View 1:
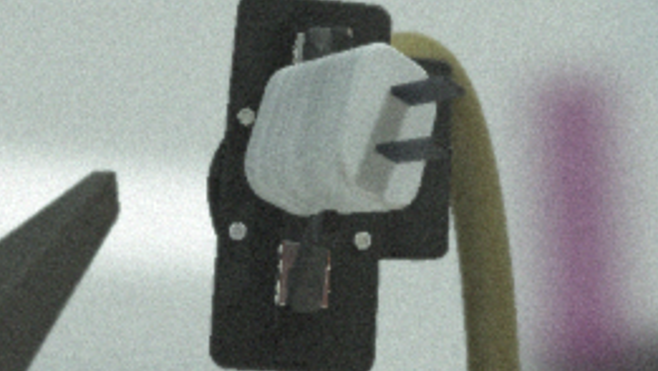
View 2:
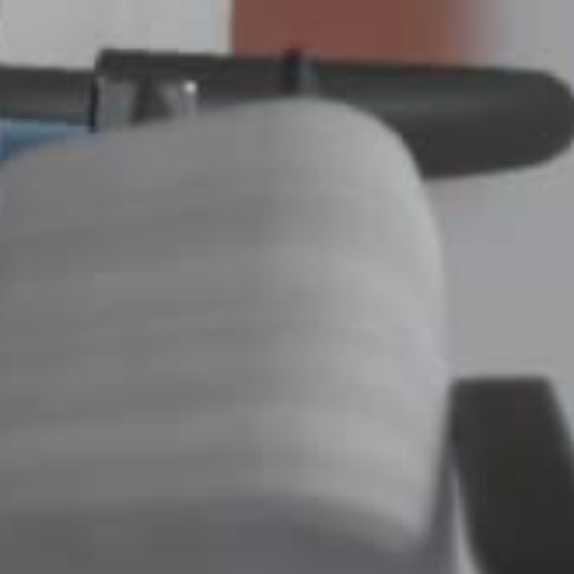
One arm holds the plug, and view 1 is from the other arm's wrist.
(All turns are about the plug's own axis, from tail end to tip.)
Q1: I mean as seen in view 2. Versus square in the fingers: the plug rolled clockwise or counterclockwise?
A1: Counterclockwise

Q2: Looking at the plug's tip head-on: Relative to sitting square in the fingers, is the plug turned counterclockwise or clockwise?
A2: Clockwise

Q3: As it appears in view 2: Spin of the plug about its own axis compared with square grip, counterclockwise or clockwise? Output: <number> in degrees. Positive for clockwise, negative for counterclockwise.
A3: -14

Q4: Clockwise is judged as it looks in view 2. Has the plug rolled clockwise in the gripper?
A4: No
